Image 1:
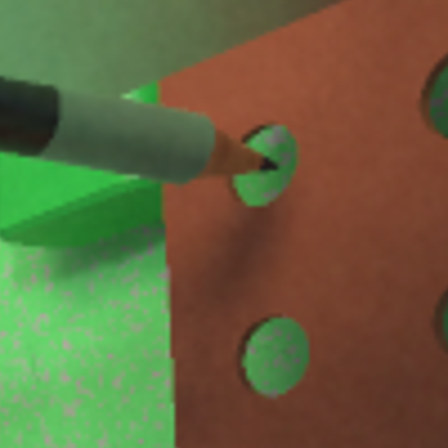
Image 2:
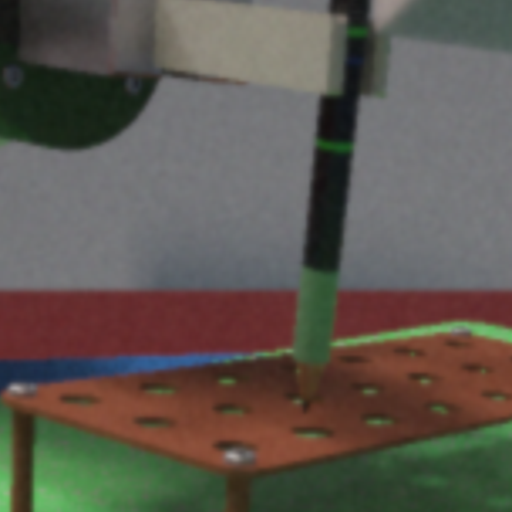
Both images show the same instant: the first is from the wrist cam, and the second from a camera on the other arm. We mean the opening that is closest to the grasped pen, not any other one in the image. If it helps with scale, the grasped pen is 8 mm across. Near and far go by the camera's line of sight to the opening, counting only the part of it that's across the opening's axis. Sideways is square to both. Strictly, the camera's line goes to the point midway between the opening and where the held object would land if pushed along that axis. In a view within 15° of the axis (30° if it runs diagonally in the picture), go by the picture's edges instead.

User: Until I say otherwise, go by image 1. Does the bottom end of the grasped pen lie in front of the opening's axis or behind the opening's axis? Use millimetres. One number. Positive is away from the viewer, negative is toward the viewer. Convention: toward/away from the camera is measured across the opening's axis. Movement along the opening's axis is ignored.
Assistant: -4.7
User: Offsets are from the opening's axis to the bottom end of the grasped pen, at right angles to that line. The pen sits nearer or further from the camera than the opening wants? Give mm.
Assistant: Nearer, 4.7 mm.
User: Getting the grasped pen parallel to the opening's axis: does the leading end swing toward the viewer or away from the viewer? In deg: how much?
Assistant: 8 deg away
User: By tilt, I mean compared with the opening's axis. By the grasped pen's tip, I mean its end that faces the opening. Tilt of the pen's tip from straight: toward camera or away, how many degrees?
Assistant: Toward, 8°
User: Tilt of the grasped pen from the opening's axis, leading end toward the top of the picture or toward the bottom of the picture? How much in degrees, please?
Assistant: 1 deg down
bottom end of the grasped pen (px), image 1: (276,167)
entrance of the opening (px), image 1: (260,165)
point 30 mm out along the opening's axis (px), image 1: (73,134)
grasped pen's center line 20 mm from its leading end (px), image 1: (134,139)
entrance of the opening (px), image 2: (312,432)
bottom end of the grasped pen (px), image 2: (305,413)
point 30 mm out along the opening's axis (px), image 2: (322,292)
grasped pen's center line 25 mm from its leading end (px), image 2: (317,301)
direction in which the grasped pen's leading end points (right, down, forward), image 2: [-0.14, 0.88, 0.46]
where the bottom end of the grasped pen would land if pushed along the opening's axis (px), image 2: (304,426)
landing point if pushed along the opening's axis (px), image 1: (294,170)
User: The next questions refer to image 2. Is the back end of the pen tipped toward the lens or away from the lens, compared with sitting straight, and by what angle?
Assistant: Toward the lens, 8°
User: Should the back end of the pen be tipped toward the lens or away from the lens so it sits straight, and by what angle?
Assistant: Away from the lens, 8°
